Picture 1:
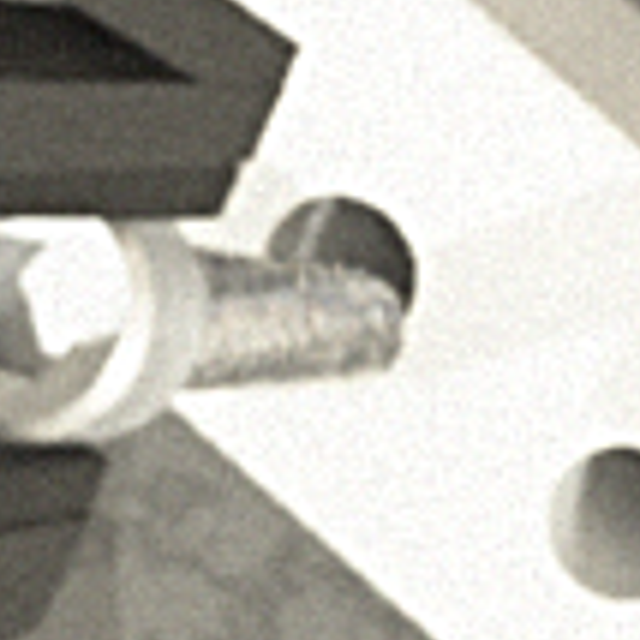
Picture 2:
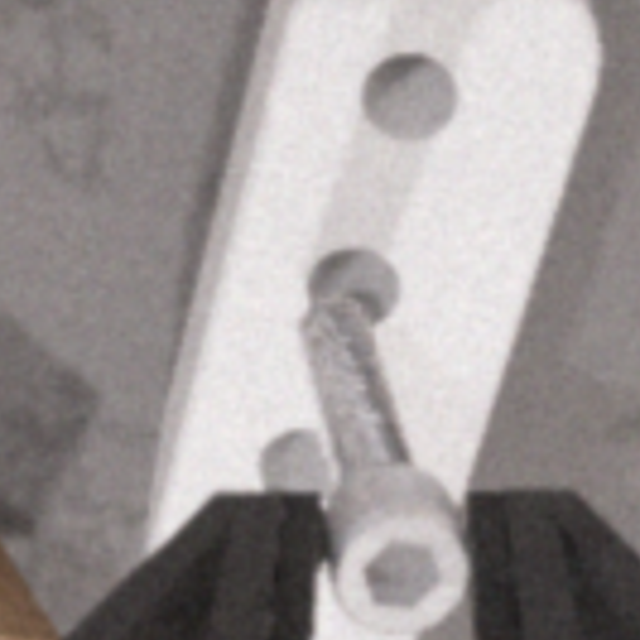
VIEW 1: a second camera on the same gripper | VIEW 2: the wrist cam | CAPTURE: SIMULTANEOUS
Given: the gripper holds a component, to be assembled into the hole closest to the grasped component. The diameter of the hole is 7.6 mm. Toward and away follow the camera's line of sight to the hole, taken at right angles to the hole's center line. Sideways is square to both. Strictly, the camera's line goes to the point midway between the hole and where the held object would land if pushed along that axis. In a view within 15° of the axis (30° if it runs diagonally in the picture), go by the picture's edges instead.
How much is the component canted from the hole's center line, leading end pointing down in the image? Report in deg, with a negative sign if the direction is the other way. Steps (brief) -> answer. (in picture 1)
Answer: Leading end at (346, 334)
30 mm back along its center line: (83, 310)
If it were straight, that would be at (117, 468)
The difference has a component of 154.7 px up in the image
At about 28.02 px/mm, that's 154.7 / 28.02 = 5.5 mm
Its back end leans asin(5.5 / 30) = 11° that way, so its leading end points down in the image
=> +11
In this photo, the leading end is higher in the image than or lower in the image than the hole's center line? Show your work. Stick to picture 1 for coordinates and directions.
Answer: Leading end at (346, 334), hole at (339, 273)
Gap along the axis ≈ 2.7 mm
Pushed straight in, it lands at (362, 325)
Its miss has a component of 56.1 px down in the image
Scale that way ≈ 21.9 px/mm
Offset = 56.1 / 21.9 = 2.6 mm
=> Lower
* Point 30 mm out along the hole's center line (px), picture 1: (113, 389)
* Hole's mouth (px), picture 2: (354, 288)
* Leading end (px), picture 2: (332, 328)
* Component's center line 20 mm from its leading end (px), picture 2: (367, 453)
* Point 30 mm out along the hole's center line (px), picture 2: (346, 528)
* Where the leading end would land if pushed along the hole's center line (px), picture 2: (333, 310)
